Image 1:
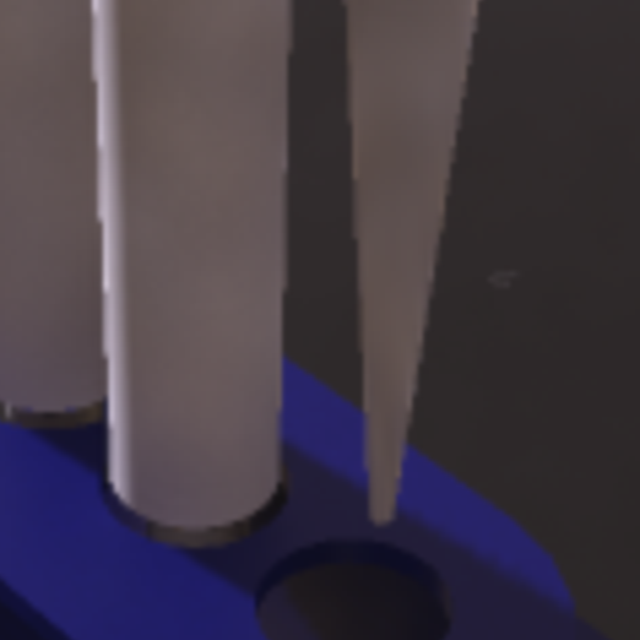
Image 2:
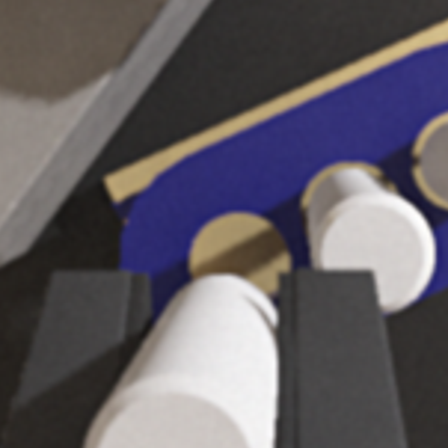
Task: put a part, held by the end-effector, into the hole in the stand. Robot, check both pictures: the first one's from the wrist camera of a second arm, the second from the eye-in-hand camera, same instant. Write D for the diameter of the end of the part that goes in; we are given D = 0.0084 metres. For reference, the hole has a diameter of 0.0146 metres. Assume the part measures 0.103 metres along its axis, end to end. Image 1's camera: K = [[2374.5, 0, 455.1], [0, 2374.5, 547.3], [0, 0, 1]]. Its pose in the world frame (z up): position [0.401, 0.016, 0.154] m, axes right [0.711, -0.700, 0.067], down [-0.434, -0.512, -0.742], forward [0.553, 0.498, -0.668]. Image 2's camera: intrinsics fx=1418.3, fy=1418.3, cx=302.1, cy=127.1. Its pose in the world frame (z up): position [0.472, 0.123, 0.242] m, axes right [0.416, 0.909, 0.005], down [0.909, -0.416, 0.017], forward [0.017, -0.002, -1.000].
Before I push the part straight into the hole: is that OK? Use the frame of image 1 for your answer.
Yes. It's lined up and straight, so push it straight in.
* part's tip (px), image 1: [381, 515]
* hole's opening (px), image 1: [354, 605]
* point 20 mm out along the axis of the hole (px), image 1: [365, 390]
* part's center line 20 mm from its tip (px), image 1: [394, 285]
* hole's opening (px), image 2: [239, 263]
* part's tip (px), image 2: [237, 282]
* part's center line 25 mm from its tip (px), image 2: [229, 307]
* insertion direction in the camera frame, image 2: [0.00, -0.02, 1.00]
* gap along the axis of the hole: 8.3 mm
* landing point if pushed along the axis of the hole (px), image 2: [239, 275]
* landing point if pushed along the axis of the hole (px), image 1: [376, 600]
